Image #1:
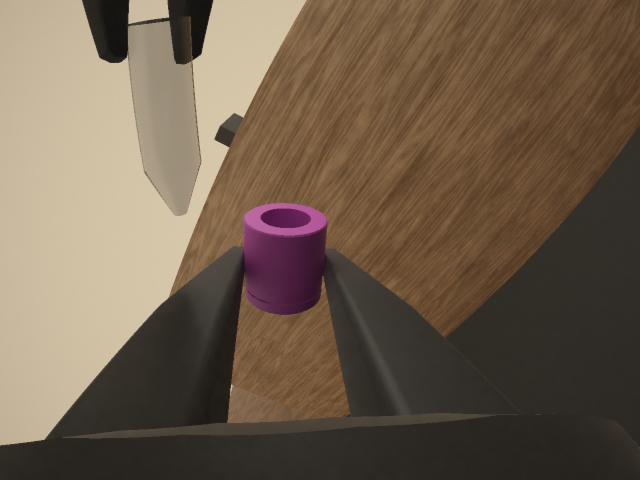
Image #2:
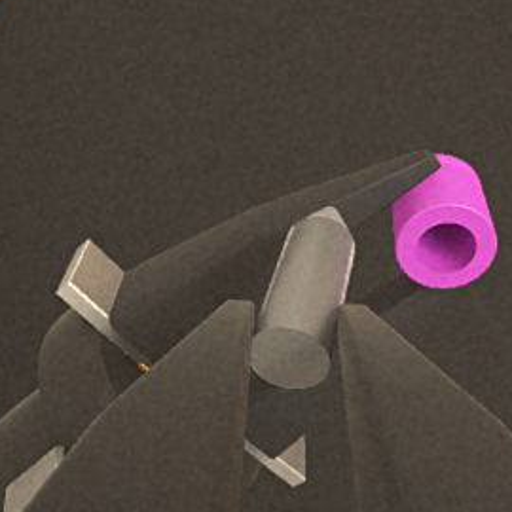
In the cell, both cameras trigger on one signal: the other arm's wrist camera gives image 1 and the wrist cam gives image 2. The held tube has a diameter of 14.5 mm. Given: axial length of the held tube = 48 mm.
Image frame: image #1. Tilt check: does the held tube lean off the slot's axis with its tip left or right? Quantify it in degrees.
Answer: Right, 4.5 degrees

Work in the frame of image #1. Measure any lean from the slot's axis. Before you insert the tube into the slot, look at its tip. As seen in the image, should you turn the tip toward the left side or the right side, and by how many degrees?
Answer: The left side, 4.5 degrees

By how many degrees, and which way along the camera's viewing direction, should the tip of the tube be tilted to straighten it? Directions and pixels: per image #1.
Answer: 5.4° toward the camera

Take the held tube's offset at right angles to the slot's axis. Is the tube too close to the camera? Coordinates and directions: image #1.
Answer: Yes.

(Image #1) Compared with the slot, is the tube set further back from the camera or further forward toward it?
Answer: Further forward
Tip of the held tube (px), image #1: [180, 212]
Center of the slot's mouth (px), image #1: [285, 217]
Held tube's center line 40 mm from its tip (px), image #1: [159, 53]
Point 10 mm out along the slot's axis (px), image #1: [287, 185]
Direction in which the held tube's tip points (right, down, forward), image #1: [-0.02, 0.84, 0.54]
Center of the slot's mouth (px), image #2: [446, 248]
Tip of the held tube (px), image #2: [330, 213]
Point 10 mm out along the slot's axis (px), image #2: [451, 272]
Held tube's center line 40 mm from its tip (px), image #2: [296, 330]
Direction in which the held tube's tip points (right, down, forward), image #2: [0.10, -0.62, 0.78]
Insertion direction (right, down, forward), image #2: [-0.03, -0.62, 0.78]
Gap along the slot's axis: 7 mm
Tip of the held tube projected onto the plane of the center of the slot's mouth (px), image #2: [331, 198]
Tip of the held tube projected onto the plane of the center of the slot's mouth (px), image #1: [182, 236]

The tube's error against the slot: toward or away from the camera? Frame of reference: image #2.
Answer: Toward

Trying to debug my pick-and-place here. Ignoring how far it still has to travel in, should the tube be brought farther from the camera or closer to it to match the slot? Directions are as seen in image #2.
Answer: Farther
